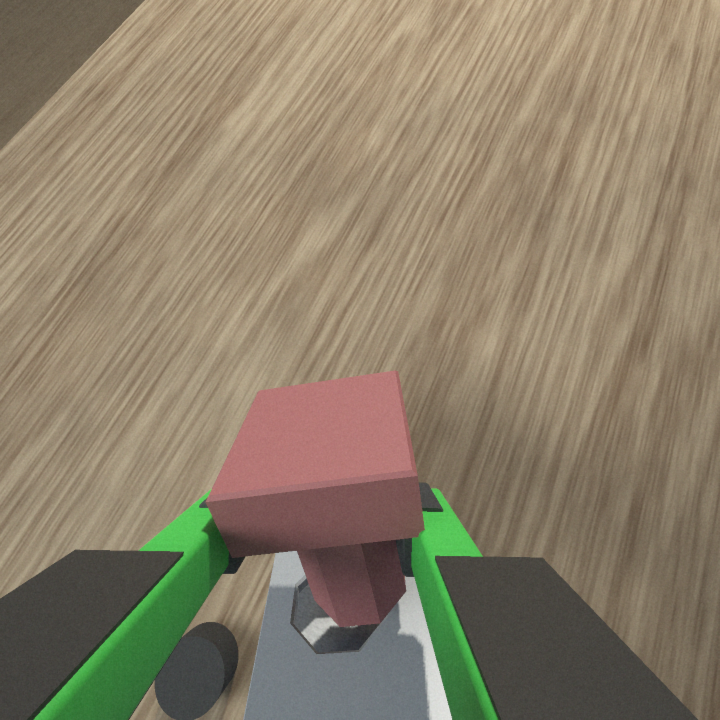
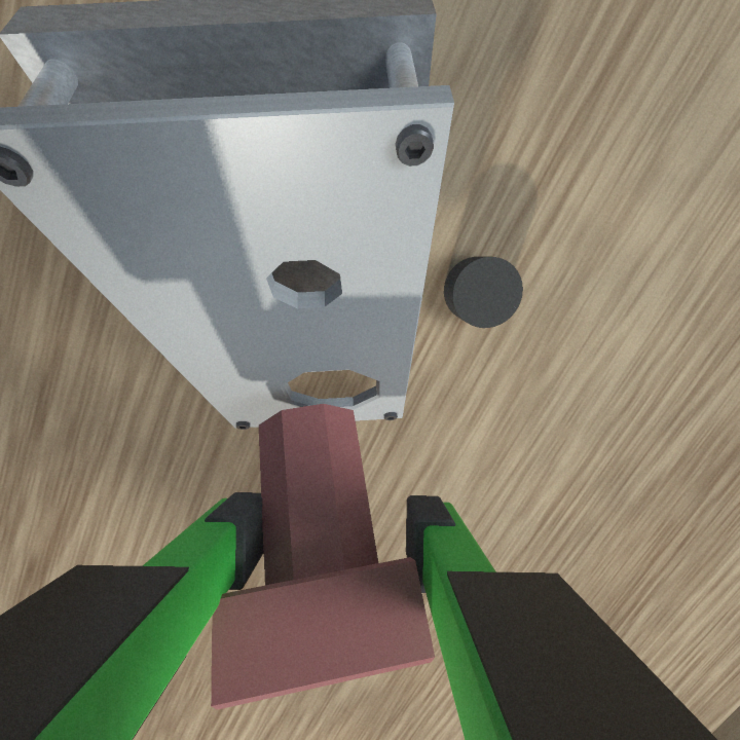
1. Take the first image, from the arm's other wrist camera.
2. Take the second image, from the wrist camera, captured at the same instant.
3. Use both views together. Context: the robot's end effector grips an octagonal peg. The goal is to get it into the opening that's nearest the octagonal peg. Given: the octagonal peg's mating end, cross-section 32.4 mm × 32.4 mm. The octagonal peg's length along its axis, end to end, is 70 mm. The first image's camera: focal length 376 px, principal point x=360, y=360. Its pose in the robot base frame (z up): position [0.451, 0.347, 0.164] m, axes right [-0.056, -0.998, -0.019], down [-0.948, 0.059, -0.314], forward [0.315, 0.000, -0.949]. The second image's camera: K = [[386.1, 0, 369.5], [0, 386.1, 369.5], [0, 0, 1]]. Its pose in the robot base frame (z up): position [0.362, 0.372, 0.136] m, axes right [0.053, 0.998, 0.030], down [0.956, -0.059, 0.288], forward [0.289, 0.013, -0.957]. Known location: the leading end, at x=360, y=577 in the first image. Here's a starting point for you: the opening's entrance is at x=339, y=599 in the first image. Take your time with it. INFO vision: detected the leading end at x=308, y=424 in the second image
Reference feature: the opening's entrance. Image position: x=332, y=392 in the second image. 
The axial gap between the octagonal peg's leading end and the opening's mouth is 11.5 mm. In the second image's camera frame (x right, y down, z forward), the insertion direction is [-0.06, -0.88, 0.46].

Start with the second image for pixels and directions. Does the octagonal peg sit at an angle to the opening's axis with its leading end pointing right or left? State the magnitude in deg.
6° left
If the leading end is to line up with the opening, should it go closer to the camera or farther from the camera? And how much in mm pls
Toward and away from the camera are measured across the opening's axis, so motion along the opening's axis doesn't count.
2 mm closer
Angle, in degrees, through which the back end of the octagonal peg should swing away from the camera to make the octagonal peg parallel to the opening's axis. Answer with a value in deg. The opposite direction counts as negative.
1
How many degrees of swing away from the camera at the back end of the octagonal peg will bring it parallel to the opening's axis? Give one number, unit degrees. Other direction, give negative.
1
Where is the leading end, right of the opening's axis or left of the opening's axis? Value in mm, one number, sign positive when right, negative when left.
-8
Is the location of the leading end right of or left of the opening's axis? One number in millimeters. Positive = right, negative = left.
-8
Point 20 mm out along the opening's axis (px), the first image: x=334, y=565
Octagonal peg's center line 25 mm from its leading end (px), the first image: x=347, y=530
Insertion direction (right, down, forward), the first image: [0.05, 0.90, 0.44]
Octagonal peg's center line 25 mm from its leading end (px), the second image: x=316, y=495
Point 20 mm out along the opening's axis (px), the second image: x=333, y=445
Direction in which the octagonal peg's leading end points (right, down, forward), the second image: [-0.17, -0.87, 0.46]
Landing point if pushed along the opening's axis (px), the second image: x=309, y=394
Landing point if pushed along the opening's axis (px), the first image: x=361, y=596
